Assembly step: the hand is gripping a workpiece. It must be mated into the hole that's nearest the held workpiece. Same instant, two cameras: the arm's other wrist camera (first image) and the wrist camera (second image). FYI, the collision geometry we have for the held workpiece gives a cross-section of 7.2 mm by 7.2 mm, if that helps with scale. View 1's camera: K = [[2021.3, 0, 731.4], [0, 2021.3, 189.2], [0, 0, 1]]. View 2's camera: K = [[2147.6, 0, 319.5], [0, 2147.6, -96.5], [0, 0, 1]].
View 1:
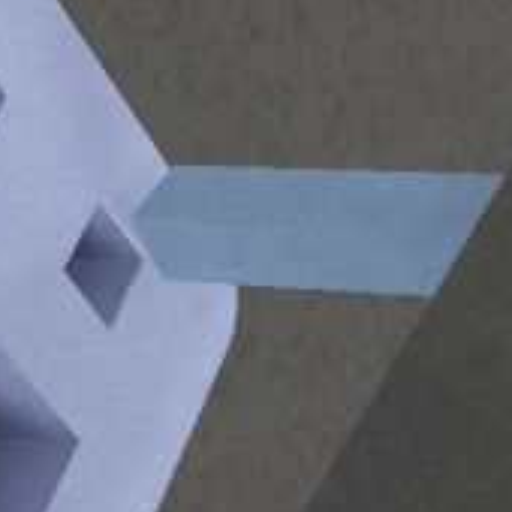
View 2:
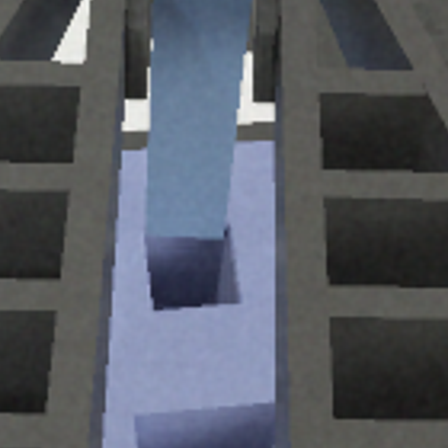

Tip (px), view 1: (165, 222)
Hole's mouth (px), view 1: (106, 263)
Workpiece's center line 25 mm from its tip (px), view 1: (403, 232)
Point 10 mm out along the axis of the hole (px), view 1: (205, 261)
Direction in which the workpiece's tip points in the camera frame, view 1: [-0.90, -0.03, 0.42]
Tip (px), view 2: (185, 201)
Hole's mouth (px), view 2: (191, 266)
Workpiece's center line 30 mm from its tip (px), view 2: (197, 54)
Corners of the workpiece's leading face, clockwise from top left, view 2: (148, 164), (226, 167), (223, 240), (144, 236)
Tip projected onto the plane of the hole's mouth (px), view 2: (182, 225)
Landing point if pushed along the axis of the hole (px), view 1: (123, 223)
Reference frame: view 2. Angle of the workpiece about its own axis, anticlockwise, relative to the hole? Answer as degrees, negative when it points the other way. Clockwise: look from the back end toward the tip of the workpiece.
-9
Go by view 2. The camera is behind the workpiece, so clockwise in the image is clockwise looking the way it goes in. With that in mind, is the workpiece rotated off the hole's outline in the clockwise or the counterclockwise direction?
It's rotated off in the clockwise direction.
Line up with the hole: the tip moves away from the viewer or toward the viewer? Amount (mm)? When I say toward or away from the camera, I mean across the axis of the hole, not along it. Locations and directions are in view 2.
Toward, 4 mm
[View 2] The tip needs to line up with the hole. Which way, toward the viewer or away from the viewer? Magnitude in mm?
Toward, 4 mm
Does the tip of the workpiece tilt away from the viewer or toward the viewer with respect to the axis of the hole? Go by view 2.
Away
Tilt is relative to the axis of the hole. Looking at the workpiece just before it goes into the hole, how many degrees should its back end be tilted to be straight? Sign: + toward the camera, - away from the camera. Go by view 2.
-7°
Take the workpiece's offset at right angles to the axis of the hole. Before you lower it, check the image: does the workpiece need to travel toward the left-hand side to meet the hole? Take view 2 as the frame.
No
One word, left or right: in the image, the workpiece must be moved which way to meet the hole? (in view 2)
right
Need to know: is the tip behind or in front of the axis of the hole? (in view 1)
Behind
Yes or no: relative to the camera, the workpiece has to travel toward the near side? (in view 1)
Yes
